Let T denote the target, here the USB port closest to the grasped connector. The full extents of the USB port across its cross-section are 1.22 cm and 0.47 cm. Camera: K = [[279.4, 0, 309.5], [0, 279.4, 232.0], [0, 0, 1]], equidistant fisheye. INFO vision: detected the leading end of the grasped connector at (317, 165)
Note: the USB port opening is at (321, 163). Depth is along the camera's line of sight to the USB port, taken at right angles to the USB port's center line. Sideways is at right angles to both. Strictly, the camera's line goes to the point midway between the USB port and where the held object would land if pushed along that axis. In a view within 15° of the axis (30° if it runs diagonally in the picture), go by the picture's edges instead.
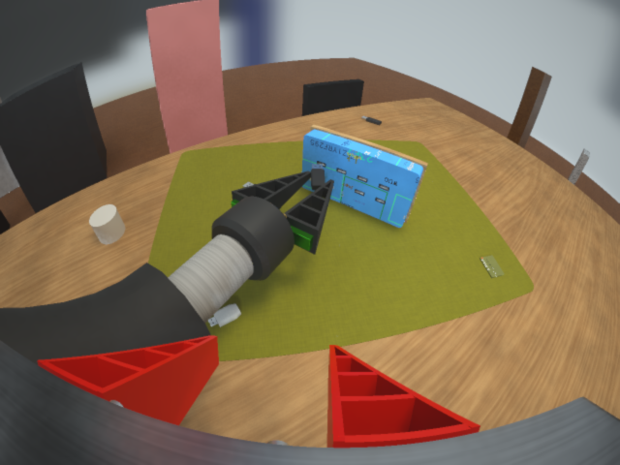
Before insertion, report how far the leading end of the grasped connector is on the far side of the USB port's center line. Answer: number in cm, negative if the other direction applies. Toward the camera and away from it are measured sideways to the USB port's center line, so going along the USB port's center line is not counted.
-0.3

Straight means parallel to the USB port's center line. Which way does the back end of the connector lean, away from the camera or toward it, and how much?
Toward the camera, 19 degrees.

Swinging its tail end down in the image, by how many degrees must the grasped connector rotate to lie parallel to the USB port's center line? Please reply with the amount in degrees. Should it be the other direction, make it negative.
-25

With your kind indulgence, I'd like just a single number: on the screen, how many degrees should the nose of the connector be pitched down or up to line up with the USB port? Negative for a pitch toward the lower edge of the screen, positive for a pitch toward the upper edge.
-25°

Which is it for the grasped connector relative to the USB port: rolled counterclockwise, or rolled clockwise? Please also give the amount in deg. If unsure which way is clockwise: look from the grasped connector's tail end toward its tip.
Can't tell exactly from this view: somewhere between 8° clockwise and 24° counterclockwise. I'd look again from closer, or from another side.

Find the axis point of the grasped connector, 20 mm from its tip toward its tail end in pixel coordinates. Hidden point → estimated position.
(317, 175)

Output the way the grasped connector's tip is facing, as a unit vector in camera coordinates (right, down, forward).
[0.00, -0.73, 0.69]

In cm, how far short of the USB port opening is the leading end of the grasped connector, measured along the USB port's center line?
1.0 cm
